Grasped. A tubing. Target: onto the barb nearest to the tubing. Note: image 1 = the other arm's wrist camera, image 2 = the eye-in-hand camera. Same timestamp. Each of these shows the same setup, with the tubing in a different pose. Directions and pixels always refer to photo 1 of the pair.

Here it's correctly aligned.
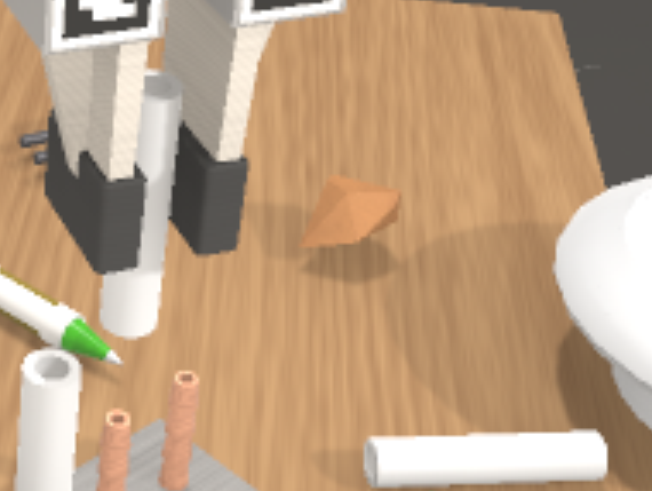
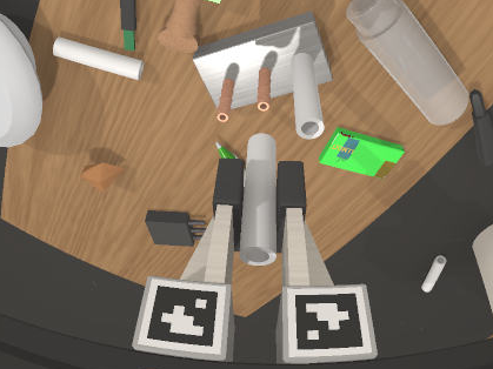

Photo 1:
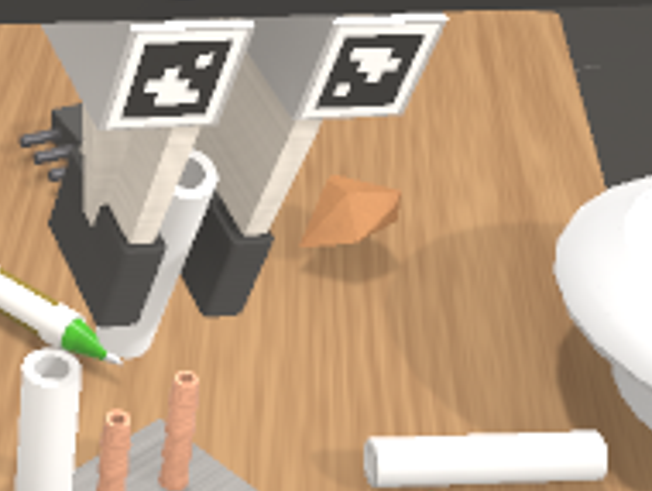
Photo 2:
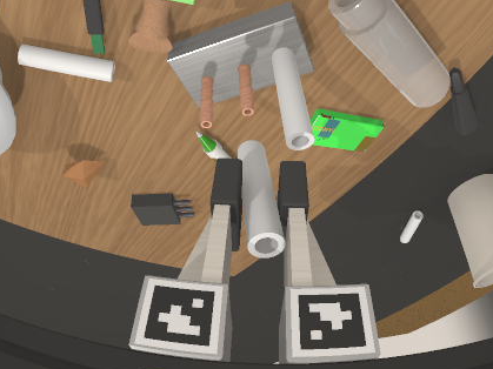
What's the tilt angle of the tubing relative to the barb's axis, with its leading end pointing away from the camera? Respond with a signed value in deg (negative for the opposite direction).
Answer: 18
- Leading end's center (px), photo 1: [123, 334]
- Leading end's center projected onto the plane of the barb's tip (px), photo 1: [115, 414]
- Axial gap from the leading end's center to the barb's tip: 16.8 mm

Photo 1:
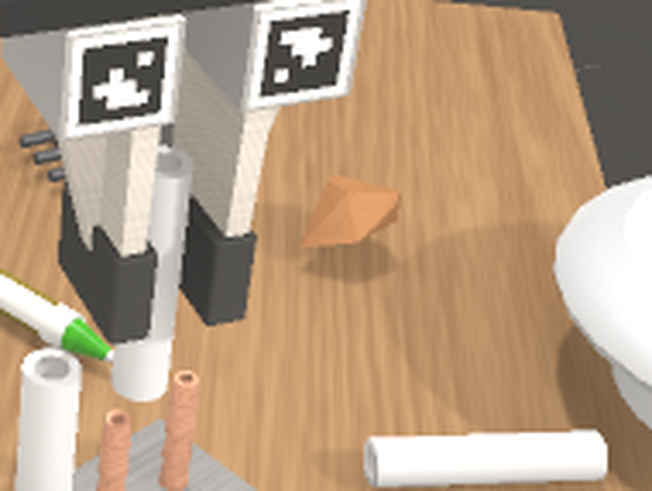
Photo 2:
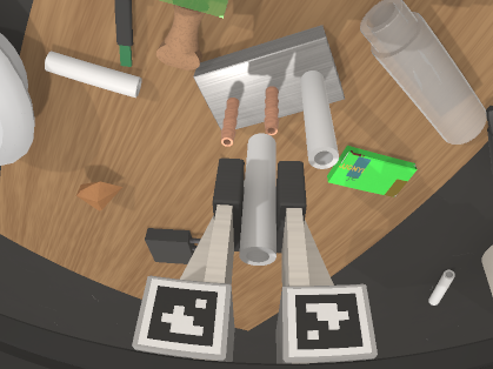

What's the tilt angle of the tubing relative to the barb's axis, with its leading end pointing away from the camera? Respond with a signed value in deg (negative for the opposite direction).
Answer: 0
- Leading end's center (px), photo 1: [138, 384]
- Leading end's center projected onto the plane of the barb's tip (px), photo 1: [135, 415]
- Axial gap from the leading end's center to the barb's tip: 6.9 mm
